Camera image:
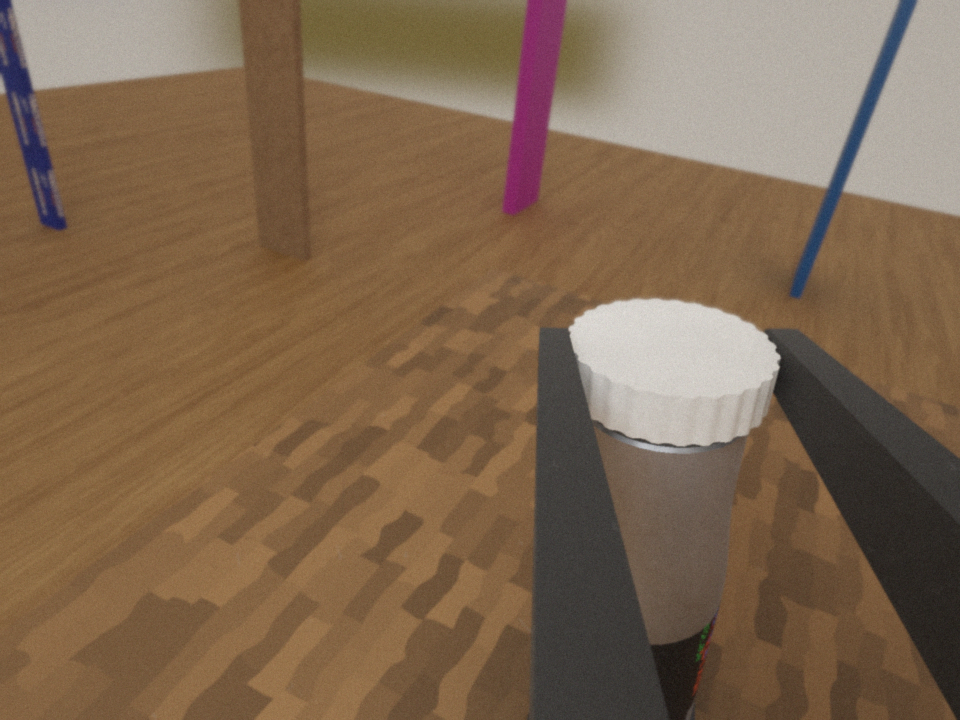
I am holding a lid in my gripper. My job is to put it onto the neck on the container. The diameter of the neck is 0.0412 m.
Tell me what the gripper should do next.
It's lined up and straight, so guide it straight on.

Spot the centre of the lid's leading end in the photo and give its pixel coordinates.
(663, 385)

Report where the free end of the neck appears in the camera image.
(661, 397)

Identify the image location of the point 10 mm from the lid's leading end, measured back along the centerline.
(669, 348)

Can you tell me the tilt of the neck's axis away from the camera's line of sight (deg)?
58°

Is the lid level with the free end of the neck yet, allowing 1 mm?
no

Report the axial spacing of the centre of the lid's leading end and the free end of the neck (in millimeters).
3.3 mm

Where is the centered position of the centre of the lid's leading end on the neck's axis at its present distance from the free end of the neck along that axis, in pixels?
(663, 385)

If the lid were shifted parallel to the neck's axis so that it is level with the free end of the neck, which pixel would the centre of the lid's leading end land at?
(661, 397)
